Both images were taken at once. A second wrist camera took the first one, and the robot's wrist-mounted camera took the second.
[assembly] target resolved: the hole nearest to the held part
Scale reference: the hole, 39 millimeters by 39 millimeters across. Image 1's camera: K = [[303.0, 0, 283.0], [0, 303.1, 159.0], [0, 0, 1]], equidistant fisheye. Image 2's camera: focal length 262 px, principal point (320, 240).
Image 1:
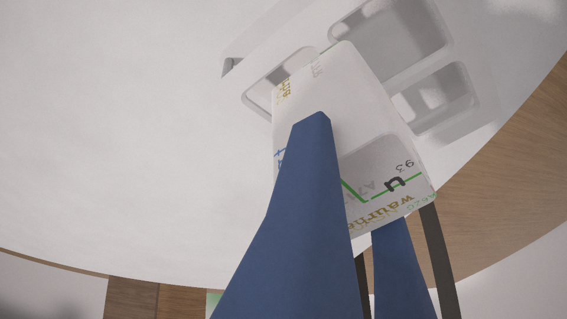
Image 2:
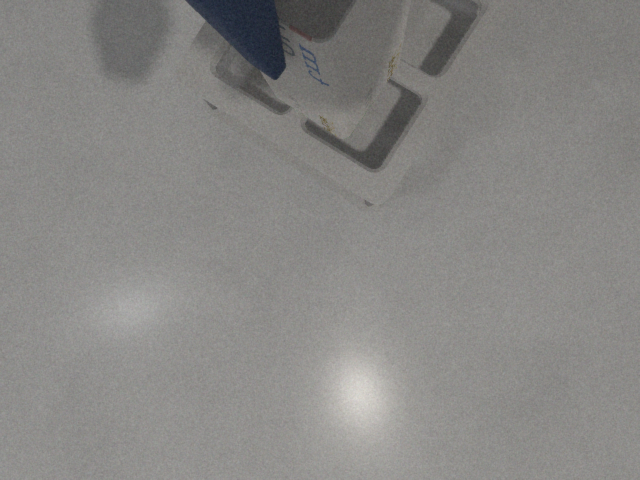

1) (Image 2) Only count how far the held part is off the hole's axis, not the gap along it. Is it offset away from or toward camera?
Away
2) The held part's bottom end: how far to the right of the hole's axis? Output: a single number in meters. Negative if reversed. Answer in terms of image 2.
-0.013
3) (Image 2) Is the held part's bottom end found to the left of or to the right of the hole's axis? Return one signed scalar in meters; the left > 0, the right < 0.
0.013
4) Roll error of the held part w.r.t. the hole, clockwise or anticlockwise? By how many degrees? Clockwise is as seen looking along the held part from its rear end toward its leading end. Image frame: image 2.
clockwise, 3°
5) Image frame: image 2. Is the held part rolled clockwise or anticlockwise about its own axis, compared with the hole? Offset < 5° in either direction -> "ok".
ok
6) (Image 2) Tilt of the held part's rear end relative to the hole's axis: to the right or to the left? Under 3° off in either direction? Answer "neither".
left
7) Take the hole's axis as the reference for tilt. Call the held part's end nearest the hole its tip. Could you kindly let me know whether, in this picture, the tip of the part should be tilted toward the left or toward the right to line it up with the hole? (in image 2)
The tip should be tilted toward the left.
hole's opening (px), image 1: (303, 98)
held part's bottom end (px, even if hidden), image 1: (333, 96)
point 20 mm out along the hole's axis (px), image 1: (307, 132)
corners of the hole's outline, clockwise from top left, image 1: (241, 98), (309, 46), (363, 100), (298, 139)
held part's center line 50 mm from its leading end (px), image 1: (361, 194)
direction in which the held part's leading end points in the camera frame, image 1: [-0.04, -0.71, 0.70]
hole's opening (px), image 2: (363, 109)
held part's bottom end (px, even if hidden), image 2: (334, 77)
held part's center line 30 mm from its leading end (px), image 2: (322, 13)
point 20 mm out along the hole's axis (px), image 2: (370, 80)
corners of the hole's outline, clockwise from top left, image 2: (349, 48), (427, 94), (377, 171), (301, 124)
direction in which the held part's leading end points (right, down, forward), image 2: [0.18, 0.00, 0.98]
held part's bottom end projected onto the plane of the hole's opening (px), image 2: (334, 91)
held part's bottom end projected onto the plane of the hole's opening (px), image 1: (330, 81)
